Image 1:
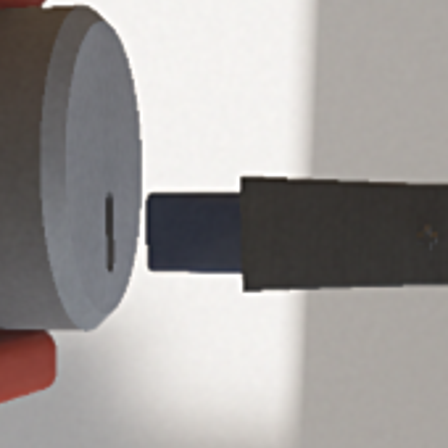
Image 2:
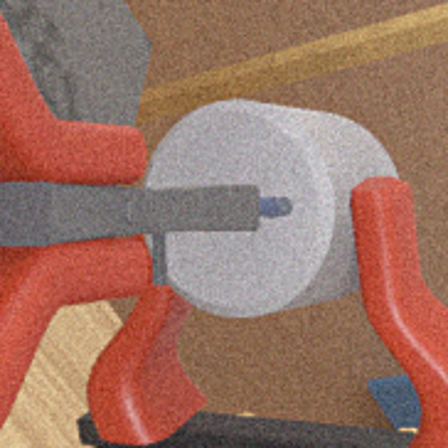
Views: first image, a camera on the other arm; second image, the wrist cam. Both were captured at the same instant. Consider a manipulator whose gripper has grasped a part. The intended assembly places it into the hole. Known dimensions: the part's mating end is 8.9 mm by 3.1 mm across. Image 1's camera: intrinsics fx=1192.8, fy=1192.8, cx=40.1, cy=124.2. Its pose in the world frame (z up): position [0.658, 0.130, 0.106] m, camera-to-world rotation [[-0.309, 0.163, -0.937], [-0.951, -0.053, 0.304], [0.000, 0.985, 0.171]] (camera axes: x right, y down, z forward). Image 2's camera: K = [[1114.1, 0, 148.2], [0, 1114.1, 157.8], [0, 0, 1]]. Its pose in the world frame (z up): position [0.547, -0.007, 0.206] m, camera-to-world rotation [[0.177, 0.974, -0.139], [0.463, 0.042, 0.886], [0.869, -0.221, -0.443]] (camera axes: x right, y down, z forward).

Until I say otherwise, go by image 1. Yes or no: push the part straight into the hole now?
Yes. It's lined up and straight, so slide it straight in.
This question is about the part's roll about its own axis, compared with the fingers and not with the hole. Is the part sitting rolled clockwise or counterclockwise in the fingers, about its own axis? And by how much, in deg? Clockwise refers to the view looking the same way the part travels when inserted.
0°
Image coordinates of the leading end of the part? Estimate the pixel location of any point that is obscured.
(148, 232)
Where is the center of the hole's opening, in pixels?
(109, 231)
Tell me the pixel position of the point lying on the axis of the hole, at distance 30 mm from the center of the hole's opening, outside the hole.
(389, 233)
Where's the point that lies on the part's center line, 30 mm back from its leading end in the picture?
(434, 233)
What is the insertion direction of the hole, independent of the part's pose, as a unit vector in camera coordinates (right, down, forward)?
[-0.95, 0.02, 0.32]
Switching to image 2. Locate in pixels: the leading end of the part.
(254, 207)
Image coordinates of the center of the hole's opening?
(266, 207)
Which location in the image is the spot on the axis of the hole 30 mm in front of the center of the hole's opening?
(172, 209)
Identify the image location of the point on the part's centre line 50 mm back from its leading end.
(69, 212)
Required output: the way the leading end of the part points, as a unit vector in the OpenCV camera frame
[0.53, 0.03, 0.85]
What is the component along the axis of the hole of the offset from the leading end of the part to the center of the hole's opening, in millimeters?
4.4 mm
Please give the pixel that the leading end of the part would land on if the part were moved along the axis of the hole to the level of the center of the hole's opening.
(266, 207)
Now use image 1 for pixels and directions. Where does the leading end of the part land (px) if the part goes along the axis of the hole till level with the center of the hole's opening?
(109, 231)
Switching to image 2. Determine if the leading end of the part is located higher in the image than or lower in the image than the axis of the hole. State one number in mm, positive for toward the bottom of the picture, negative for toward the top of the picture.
0.0
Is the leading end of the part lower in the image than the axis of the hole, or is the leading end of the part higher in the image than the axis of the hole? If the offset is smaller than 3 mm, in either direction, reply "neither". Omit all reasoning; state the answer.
neither
